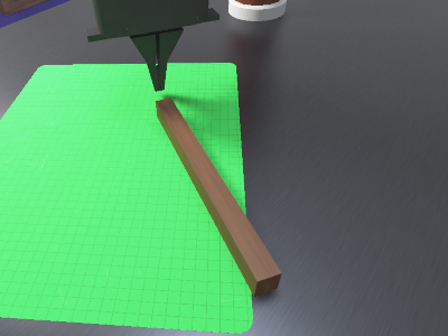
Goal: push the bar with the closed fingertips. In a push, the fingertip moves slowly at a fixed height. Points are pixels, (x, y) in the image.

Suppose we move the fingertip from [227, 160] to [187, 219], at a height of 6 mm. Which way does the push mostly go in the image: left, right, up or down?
down

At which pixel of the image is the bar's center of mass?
[202, 174]

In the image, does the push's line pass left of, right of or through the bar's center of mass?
Right of it

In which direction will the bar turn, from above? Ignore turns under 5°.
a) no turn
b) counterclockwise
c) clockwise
c
